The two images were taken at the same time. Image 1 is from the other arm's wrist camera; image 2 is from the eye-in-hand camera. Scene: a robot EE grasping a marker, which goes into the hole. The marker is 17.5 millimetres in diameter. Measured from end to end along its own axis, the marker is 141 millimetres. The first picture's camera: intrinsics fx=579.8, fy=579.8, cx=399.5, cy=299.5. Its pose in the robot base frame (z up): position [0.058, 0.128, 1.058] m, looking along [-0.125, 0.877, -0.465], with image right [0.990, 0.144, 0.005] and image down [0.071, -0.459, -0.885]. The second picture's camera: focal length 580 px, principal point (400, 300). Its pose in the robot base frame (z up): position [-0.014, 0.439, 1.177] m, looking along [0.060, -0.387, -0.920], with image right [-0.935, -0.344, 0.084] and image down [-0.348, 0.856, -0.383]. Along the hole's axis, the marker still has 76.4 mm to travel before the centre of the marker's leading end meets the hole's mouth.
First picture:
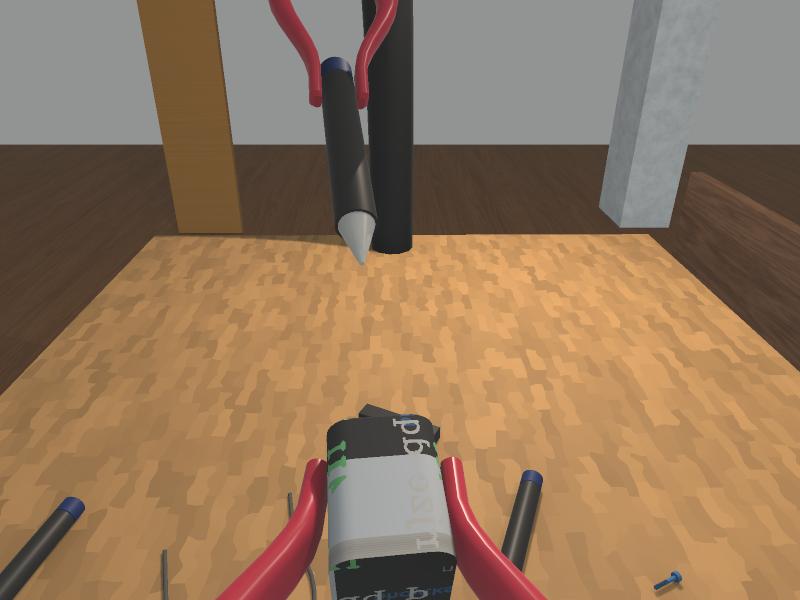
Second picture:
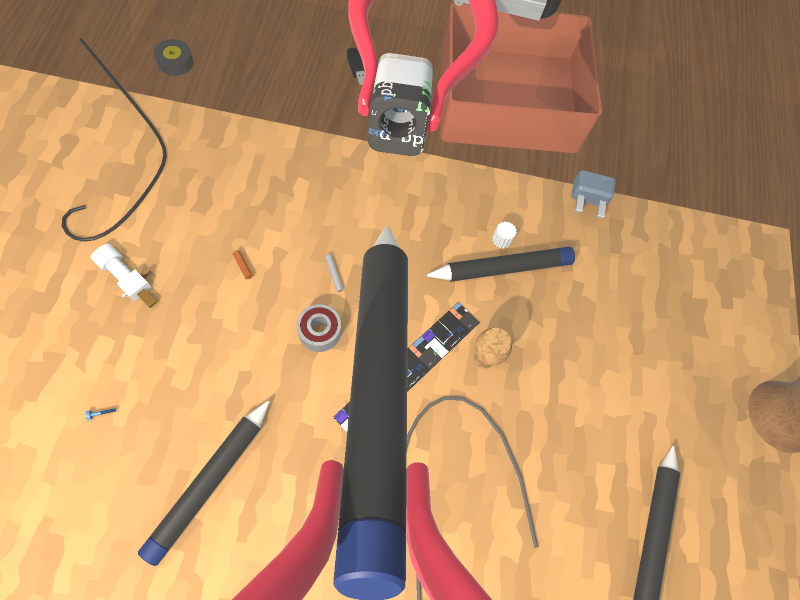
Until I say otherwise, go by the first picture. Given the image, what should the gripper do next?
Swing the marker's tail end 9° further from the camera, pivoting on its leading end. Shift the marker 7 mm further from the camera. Then slide it straight in.
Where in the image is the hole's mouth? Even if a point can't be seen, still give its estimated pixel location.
(380, 444)
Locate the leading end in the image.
(361, 263)
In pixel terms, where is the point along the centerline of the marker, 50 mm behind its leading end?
(350, 179)
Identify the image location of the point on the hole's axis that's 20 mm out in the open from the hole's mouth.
(375, 390)
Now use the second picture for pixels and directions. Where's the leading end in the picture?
(387, 227)
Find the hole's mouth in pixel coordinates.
(398, 124)
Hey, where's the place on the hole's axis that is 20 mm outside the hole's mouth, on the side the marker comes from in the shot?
(394, 150)
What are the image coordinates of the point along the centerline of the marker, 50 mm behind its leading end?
(382, 315)
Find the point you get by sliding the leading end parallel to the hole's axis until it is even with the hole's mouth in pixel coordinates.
(400, 113)
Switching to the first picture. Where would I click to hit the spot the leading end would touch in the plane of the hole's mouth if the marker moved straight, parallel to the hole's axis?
(377, 430)
